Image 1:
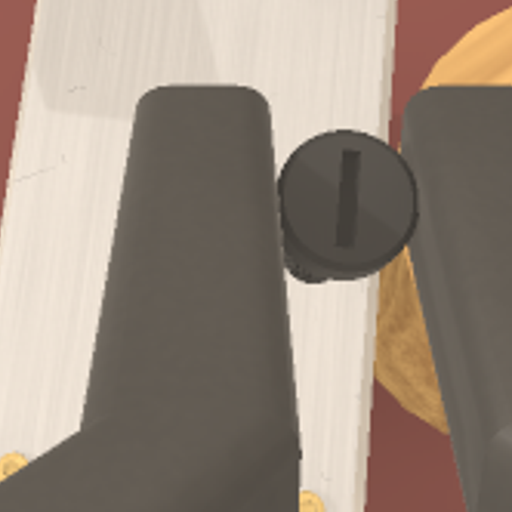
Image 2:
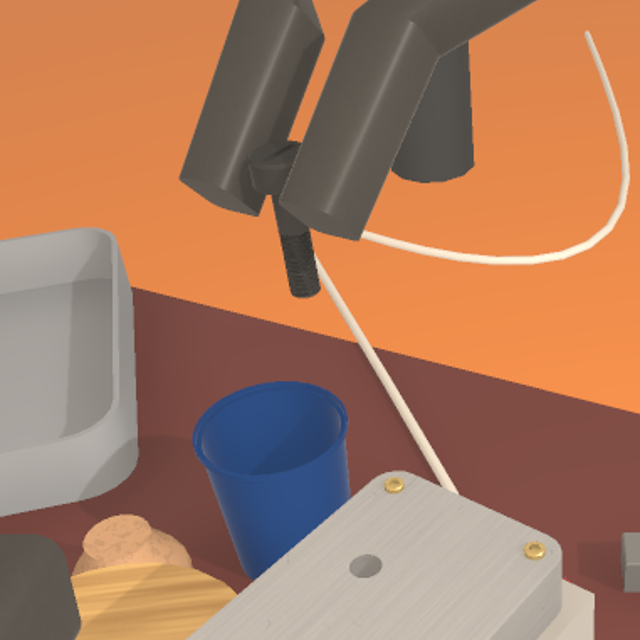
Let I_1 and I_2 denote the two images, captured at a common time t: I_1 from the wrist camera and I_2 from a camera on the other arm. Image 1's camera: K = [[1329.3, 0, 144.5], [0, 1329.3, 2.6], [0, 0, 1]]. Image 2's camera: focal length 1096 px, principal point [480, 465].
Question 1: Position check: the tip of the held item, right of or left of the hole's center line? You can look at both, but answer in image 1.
right
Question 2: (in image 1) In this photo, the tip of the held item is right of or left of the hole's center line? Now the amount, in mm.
3.9 mm right
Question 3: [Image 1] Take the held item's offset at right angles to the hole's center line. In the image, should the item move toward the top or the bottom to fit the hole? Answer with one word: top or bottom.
top
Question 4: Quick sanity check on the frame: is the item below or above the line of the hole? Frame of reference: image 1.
Below
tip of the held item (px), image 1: [311, 254]
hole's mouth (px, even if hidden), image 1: [239, 320]
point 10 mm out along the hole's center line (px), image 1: [242, 311]
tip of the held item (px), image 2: [305, 291]
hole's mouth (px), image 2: [365, 566]
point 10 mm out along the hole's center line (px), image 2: [359, 528]
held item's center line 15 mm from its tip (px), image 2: [289, 205]
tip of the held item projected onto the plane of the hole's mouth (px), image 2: [352, 555]
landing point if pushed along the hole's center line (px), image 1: [270, 330]
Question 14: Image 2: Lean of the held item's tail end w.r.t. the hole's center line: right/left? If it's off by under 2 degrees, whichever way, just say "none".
none
